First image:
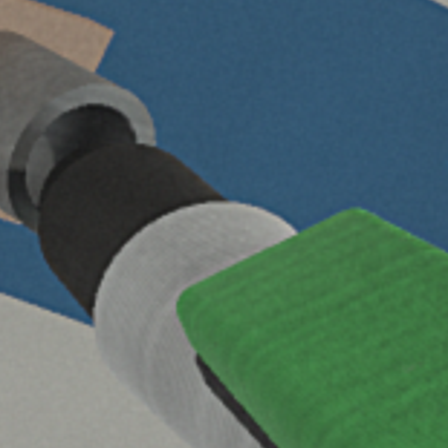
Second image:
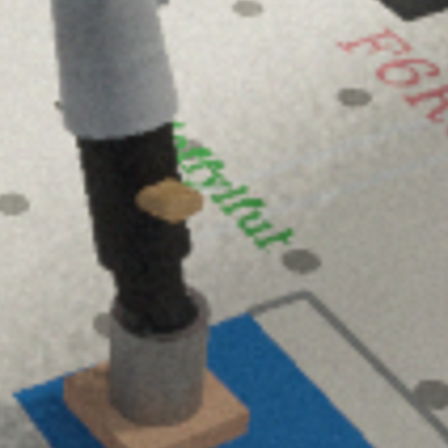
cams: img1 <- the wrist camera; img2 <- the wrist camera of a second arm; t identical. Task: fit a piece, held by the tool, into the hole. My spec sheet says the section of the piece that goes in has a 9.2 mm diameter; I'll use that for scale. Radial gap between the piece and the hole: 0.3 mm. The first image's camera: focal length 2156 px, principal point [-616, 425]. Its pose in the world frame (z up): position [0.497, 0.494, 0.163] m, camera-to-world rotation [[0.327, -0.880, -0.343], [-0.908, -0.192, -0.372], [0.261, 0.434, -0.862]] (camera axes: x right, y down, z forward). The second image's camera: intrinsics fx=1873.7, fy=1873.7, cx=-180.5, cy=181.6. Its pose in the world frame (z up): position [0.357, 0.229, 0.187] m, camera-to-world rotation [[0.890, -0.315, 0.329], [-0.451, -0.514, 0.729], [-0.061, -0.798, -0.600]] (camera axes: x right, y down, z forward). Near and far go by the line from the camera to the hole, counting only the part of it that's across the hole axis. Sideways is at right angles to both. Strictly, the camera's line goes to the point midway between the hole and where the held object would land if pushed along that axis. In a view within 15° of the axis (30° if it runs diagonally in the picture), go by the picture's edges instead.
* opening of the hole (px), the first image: [81, 163]
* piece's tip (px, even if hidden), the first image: [96, 197]
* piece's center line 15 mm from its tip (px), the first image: [154, 255]
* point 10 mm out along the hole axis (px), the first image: [152, 206]
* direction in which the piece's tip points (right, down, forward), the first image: [0.02, -0.38, 0.92]
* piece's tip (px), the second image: [151, 296]
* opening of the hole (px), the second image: [160, 309]
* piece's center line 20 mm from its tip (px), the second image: [128, 160]
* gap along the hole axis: 3 mm
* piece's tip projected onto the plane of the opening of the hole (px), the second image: [150, 314]
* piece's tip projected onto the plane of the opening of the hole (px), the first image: [74, 183]

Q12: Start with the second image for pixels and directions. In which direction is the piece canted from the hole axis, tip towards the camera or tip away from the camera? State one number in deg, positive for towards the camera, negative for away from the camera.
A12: 12.5

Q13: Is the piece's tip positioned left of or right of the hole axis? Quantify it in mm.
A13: 1 mm left

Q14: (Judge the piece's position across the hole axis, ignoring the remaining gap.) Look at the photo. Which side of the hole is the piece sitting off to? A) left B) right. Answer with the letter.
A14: A

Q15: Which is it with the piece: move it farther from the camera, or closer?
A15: Move it farther from the camera, 1 mm.

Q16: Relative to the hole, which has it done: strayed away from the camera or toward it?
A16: toward

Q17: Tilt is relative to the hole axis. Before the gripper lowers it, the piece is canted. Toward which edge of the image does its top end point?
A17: Left

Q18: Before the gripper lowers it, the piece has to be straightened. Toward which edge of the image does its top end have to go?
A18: Right

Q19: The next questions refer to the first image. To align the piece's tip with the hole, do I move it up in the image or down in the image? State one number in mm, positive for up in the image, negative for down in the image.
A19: 2

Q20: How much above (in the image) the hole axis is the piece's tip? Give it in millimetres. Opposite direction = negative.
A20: -2
